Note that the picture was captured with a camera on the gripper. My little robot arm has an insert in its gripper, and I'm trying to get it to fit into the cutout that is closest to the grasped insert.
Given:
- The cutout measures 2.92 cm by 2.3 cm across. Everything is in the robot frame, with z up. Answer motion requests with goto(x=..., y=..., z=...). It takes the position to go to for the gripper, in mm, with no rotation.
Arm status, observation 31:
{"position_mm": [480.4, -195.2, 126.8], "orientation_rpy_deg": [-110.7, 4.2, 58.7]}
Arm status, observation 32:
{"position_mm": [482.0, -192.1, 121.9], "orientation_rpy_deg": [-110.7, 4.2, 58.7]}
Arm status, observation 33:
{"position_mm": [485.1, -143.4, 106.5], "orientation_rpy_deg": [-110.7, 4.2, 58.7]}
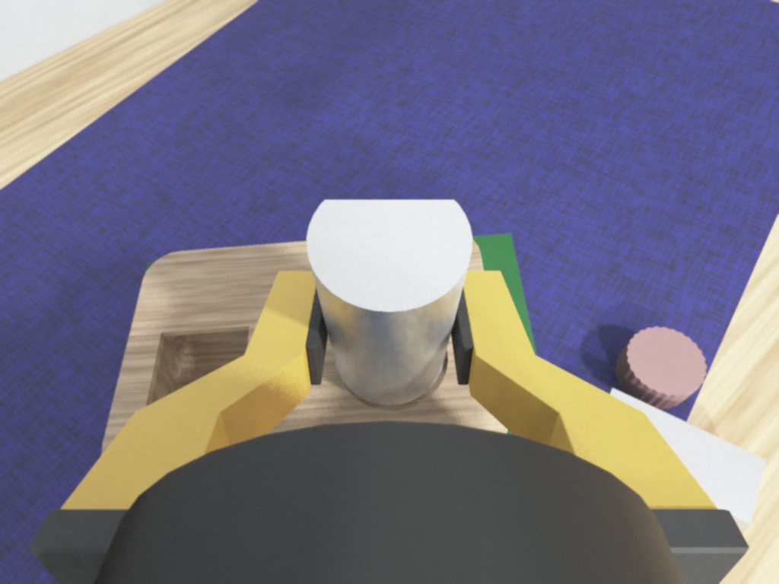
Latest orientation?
[-110.7, 4.2, 58.7]
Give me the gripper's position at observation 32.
[482.0, -192.1, 121.9]
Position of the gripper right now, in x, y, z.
[485.1, -143.4, 106.5]
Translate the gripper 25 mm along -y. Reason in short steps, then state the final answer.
Now at [485.1, -143.4, 106.5]
Move by [0.0, -25.0, 0.0]
x: 485.1 + 0.0 = 485.1
y: -143.4 - 25.0 = -168.4
z: 106.5 + 0.0 = 106.5
Final answer: goto(x=485.1, y=-168.4, z=106.5)
